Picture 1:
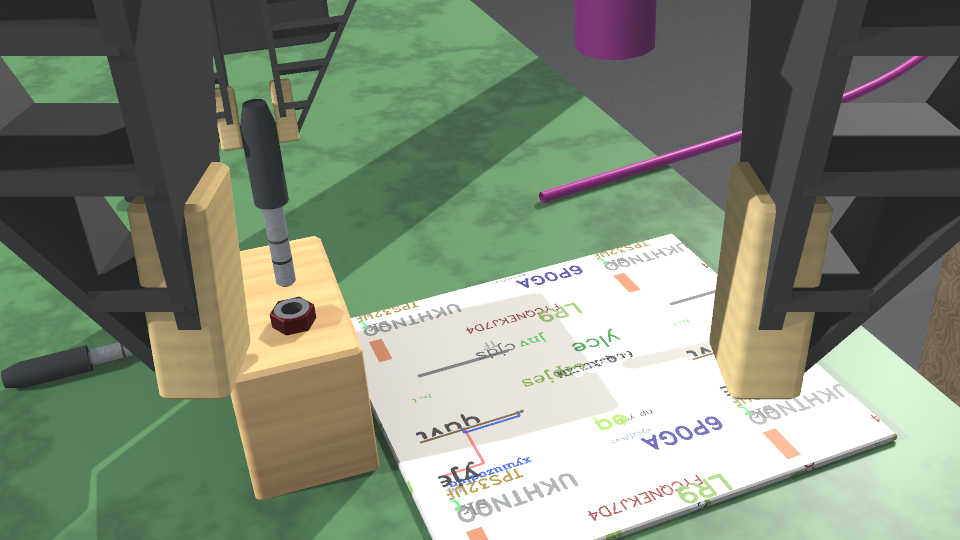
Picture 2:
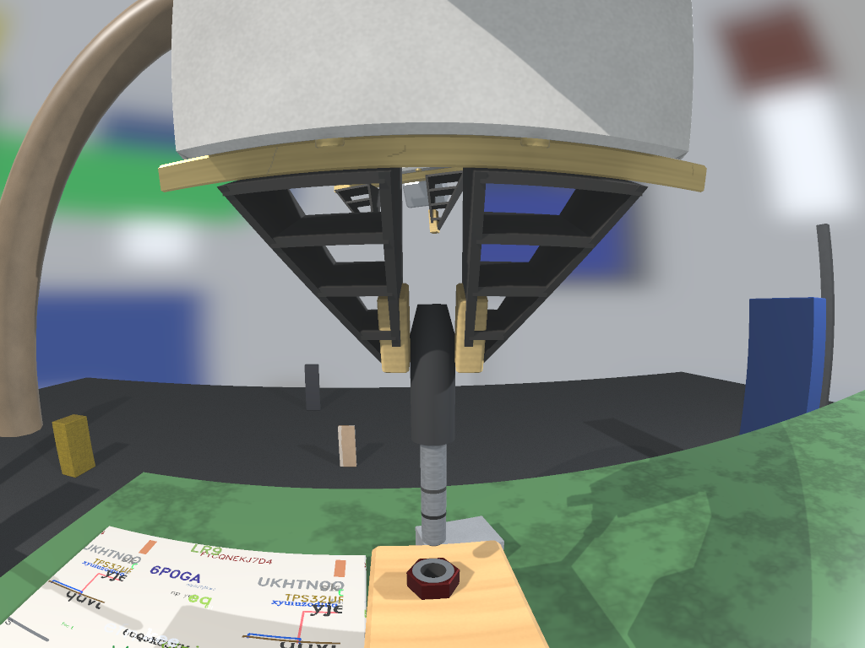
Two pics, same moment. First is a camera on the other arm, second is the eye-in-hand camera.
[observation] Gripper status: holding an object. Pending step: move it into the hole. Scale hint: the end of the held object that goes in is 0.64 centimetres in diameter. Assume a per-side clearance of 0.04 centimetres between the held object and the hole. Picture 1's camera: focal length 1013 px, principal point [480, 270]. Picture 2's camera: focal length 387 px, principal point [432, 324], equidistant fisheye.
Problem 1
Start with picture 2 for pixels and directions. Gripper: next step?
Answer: It's lined up and straight, so slide it straight in.
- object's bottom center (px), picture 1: [286, 283]
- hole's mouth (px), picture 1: [291, 308]
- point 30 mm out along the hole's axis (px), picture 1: [276, 229]
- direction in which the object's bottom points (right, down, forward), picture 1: [0.05, 0.84, 0.54]
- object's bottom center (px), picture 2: [433, 541]
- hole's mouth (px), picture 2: [433, 570]
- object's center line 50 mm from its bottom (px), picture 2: [432, 356]
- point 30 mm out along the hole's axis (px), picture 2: [433, 476]
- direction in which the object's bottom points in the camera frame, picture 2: [0.01, 1.00, 0.03]
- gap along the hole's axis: 10 mm
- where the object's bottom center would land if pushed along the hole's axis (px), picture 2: [433, 570]
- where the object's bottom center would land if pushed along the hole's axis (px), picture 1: [291, 308]
